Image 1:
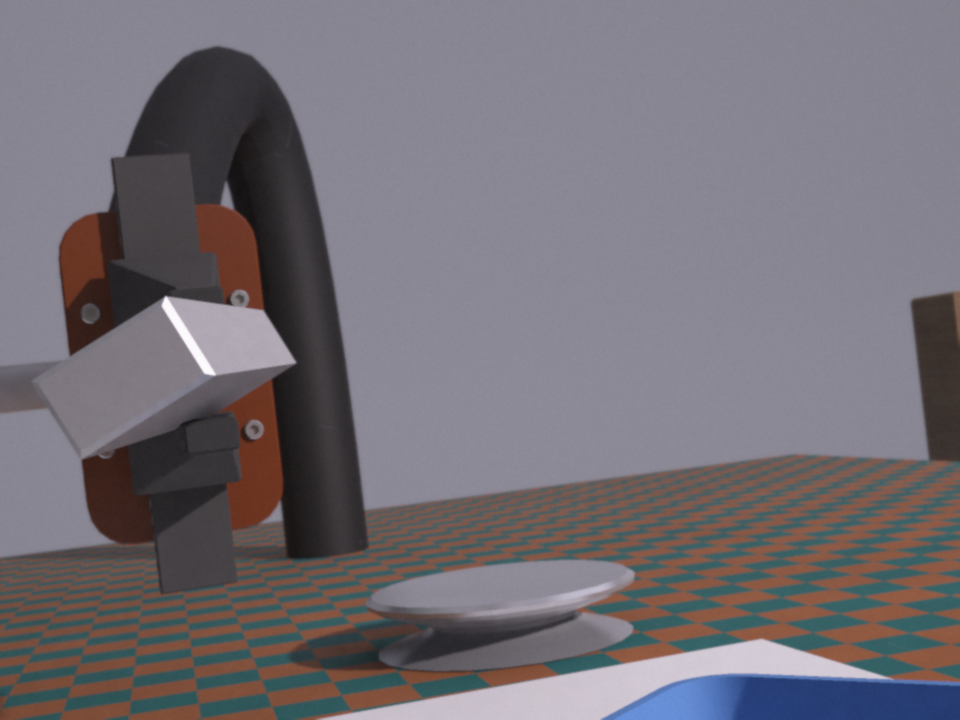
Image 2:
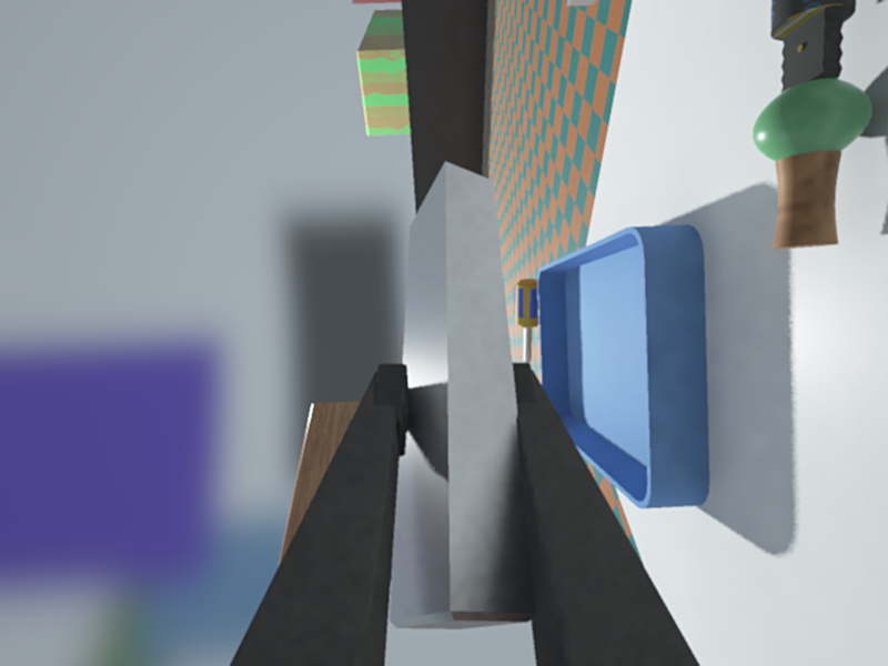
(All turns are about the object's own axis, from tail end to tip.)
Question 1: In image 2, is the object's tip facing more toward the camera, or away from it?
away
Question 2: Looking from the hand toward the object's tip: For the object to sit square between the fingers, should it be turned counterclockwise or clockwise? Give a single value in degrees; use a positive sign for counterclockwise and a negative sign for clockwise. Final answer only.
26
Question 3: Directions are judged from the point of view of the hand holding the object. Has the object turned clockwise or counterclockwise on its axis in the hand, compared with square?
clockwise
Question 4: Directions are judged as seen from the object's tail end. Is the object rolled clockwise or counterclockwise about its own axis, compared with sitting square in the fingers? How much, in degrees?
clockwise, 26°
